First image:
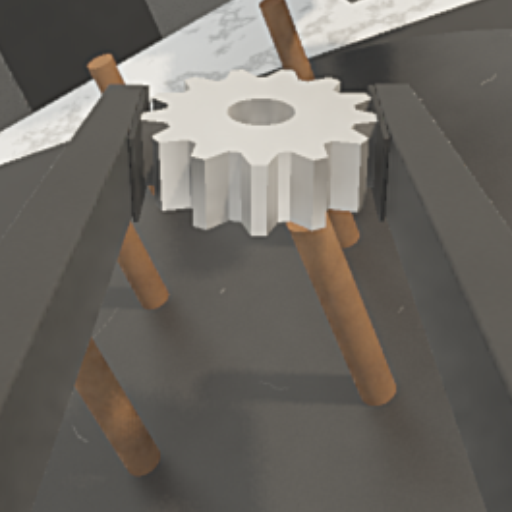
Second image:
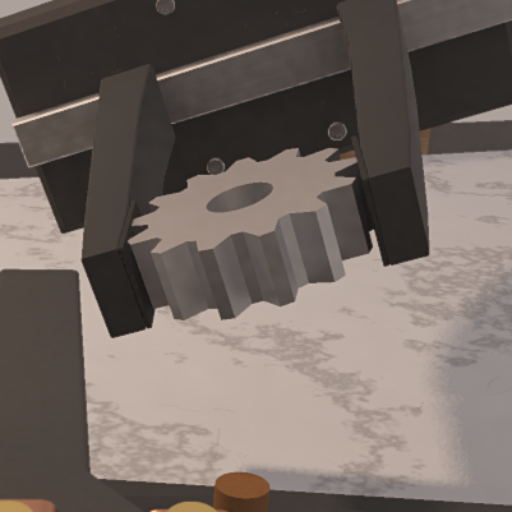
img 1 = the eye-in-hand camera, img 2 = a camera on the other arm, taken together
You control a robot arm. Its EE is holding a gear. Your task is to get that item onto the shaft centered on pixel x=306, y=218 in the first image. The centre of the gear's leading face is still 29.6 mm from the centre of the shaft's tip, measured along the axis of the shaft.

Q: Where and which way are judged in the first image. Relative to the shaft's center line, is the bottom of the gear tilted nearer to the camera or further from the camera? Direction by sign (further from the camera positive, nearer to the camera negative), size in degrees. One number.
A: -3
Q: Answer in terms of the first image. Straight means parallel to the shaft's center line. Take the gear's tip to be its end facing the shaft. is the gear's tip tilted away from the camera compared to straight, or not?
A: no
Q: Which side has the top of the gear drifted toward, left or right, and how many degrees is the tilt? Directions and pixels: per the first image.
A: Right, 21°
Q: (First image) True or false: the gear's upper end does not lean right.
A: false
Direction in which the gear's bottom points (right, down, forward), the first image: [0.00, 0.92, 0.39]
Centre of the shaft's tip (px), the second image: (242, 484)
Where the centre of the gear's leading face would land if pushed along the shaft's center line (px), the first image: (313, 298)
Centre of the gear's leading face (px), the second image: (259, 262)
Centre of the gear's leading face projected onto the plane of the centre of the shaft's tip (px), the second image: (246, 418)
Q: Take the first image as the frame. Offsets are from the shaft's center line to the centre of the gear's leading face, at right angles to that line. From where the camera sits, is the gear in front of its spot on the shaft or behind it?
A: in front
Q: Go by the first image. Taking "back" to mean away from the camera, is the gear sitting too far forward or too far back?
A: too far forward
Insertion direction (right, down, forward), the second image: [-0.03, 0.92, 0.40]
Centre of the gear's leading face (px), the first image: (260, 176)
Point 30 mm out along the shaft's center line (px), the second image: (256, 308)
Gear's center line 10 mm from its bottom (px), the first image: (260, 123)
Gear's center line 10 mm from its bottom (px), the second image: (243, 209)
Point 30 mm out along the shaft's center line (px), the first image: (258, 102)
